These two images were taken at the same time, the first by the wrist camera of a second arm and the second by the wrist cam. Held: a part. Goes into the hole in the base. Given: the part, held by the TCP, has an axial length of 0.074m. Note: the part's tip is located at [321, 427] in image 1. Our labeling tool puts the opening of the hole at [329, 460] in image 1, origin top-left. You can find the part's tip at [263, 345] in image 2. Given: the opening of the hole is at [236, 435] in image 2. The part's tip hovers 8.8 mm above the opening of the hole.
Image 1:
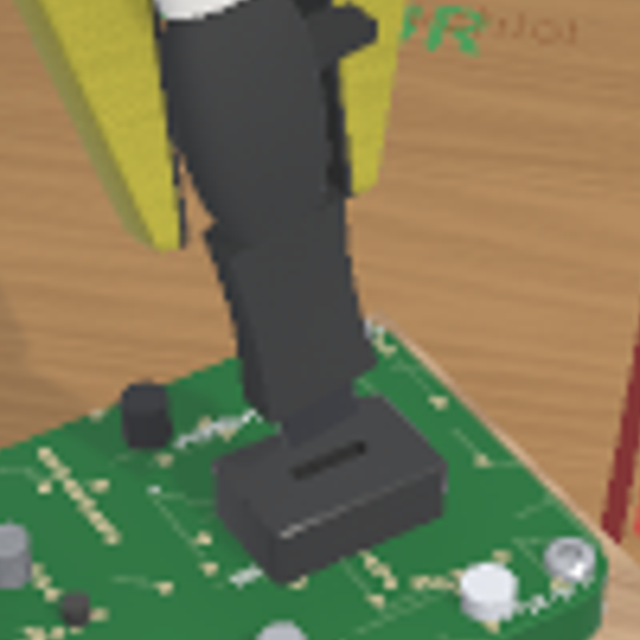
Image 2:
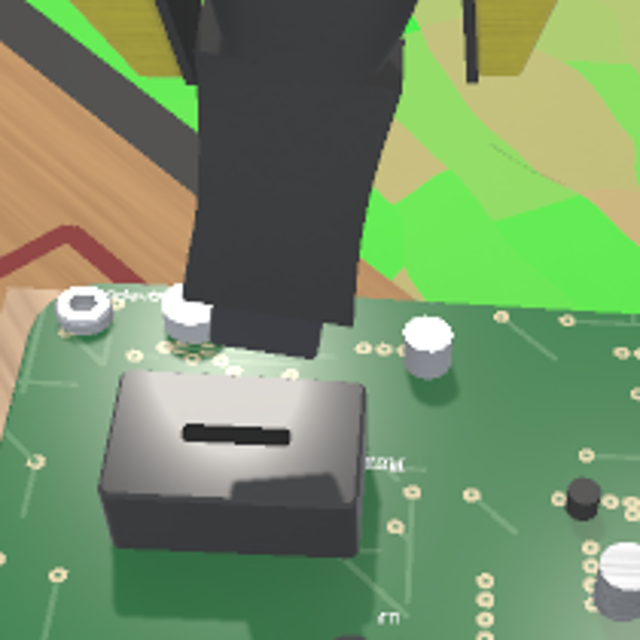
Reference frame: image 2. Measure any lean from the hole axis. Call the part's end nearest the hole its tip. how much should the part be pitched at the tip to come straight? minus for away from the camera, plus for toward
+3°
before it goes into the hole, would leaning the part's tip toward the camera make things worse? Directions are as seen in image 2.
no
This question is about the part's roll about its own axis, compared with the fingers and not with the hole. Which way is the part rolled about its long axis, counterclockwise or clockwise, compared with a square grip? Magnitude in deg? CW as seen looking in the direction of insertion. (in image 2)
0°
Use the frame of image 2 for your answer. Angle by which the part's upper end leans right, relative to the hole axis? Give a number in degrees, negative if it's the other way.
9
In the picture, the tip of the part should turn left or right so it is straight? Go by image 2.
right
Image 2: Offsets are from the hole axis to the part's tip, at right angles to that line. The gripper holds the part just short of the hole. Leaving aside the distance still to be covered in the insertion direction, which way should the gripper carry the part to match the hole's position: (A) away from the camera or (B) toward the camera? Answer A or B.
B
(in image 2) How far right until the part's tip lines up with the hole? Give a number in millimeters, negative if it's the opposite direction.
-3
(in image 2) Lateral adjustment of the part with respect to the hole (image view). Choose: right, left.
Left
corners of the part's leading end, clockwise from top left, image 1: [283, 442], [351, 403], [359, 411], [291, 450]
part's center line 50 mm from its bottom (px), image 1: [239, 74]
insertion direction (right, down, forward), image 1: [0.06, 0.76, 0.65]
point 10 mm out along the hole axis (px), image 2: [226, 360]
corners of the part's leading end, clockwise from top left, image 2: [212, 330], [315, 346], [314, 360], [210, 344]
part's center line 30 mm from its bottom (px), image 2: [300, 63]
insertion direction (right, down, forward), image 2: [-0.09, 0.54, 0.83]
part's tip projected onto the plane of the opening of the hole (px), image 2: [270, 411]
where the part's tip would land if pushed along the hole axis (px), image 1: [322, 484]
